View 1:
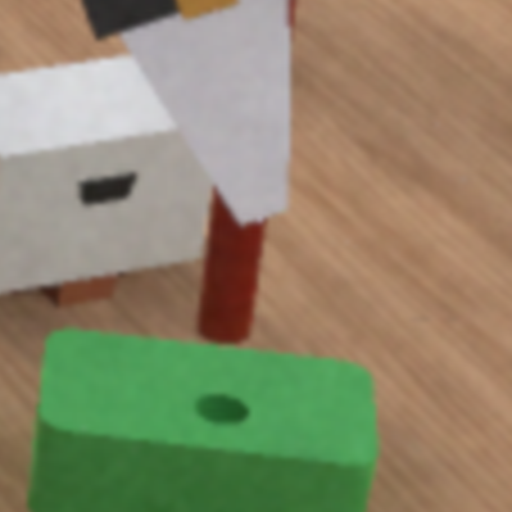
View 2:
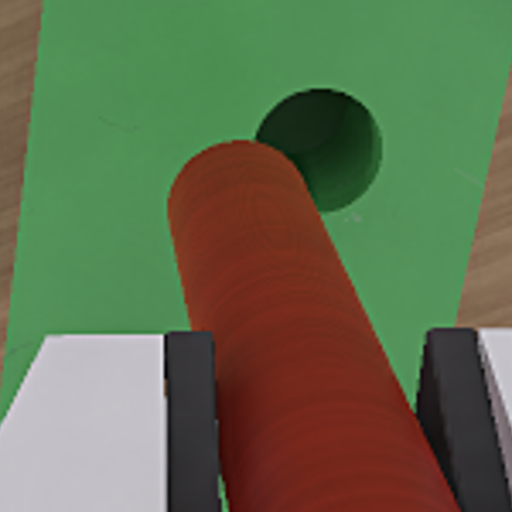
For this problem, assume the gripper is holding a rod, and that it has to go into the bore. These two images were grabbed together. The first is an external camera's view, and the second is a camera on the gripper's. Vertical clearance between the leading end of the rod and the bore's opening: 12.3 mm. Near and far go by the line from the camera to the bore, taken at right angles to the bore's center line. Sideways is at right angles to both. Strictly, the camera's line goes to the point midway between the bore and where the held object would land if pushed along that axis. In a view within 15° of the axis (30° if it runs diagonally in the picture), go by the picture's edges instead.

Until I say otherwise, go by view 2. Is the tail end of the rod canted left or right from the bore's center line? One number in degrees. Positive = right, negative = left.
+1
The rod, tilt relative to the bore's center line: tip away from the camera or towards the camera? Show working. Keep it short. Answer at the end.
Tip at (237, 207)
30 mm back along its center line: (304, 407)
If it were straight, that would be at (284, 387)
The difference has a component of 26.7 px away from the camera
At about 17.89 px/mm, that's 26.7 / 17.89 = 1.5 mm
Its tail end leans asin(1.5 / 30) = 3° that way, so its tip points towards the camera
Answer: Towards
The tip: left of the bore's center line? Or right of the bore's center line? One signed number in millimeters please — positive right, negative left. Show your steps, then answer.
Tip at (237, 207), bore at (317, 152)
Gap along the axis ≈ 12.3 mm
Pushed straight in, it lands at (224, 158)
Its miss has a component of 89.4 px left
Scale that way ≈ 13.15 px/mm
Offset = 89.4 / 13.15 = 6.8 mm
Answer: -6.8
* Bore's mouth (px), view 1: (221, 409)
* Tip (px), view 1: (223, 329)
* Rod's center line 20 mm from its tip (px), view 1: (236, 233)
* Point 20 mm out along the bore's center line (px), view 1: (238, 313)
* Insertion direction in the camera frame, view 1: [-0.04, 0.84, 0.54]
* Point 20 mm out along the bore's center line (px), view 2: (357, 235)
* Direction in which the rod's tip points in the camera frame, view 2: [-0.05, -0.38, 0.92]
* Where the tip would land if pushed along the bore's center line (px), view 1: (213, 387)
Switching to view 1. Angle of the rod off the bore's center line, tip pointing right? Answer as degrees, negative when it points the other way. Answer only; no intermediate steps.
+2
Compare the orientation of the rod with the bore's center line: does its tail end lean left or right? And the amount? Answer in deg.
Left, 2°
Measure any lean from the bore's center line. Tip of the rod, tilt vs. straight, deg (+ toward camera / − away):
-3°
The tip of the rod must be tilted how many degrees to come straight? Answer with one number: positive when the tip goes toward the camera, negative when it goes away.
+3°
